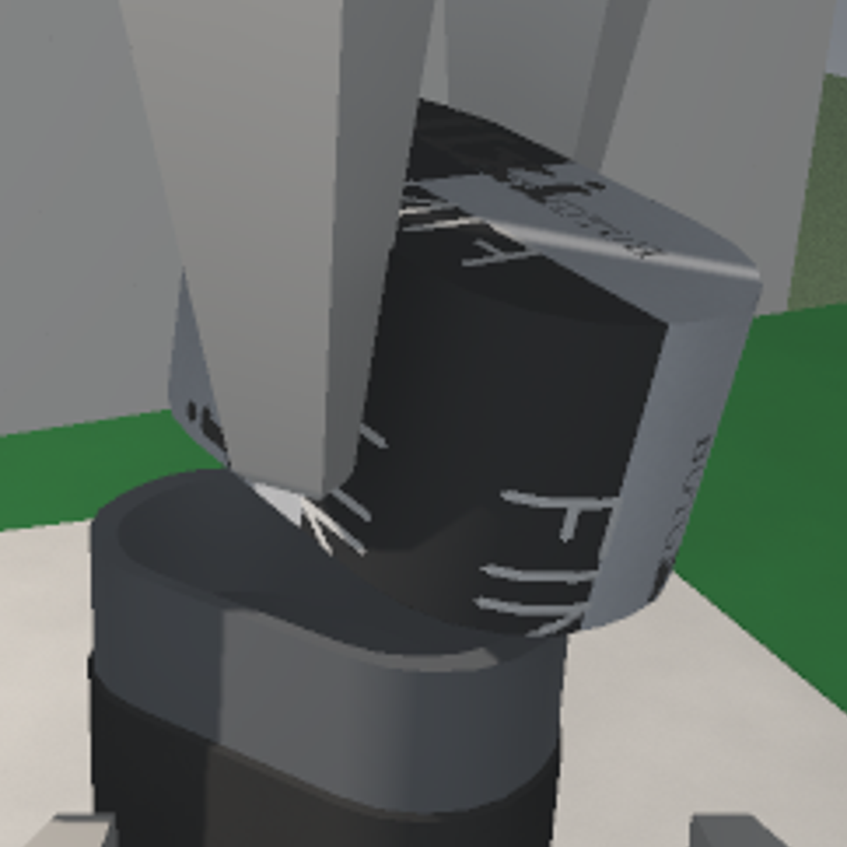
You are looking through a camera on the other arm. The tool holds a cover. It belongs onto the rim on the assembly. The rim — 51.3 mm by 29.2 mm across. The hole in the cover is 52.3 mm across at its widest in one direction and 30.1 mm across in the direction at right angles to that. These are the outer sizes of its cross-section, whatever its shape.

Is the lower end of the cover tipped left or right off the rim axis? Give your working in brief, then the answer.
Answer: Lower end at (407, 470)
20 mm back along its center line: (448, 278)
If it were straight, that would be at (419, 269)
The difference has a component of 28.4 px right
At about 11.1 px/mm, that's 28.4 / 11.1 = 2.6 mm
Its top leans asin(2.6 / 20) = 7° that way, so its lower end points left
Final answer: Left

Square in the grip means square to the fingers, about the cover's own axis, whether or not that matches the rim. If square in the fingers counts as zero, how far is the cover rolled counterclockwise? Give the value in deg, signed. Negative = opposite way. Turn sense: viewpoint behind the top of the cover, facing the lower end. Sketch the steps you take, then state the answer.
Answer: Across its lower end, its midline runs from (241, 347) to (616, 623)
Square in the fingers, that would run from (172, 371) to (676, 582)
So it's rolled about 22° clockwise
Final answer: -22

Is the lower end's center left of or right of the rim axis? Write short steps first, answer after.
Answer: Lower end at (407, 470), rim at (322, 557)
Gap along the axis ≈ 11.4 mm
Pushed straight on, it lands at (401, 575)
Its miss has a component of 79.1 px right
Scale that way ≈ 10.02 px/mm
Offset = 79.1 / 10.02 = 7.9 mm
Final answer: Right

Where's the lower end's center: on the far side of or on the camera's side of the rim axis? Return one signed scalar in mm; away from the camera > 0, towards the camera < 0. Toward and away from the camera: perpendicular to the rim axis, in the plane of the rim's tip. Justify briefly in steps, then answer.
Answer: Lower end at (407, 470), rim at (322, 557)
Gap along the axis ≈ 11.4 mm
Pushed straight on, it lands at (401, 575)
Its miss has a component of 13.8 px towards the camera
Scale that way ≈ 4.65 px/mm
Offset = 13.8 / 4.65 = 3.0 mm
Final answer: -3.0

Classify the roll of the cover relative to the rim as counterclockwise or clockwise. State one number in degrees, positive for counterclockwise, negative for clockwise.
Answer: -17

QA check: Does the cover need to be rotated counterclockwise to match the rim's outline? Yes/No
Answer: Yes

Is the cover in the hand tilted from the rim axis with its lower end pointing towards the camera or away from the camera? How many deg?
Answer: Away, 5 deg

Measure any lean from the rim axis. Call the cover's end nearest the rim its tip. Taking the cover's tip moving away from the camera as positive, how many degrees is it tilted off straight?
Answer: 5°

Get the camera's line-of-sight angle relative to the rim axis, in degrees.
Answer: 63 deg

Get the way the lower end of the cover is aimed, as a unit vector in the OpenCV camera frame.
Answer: [-0.16, 0.86, 0.49]
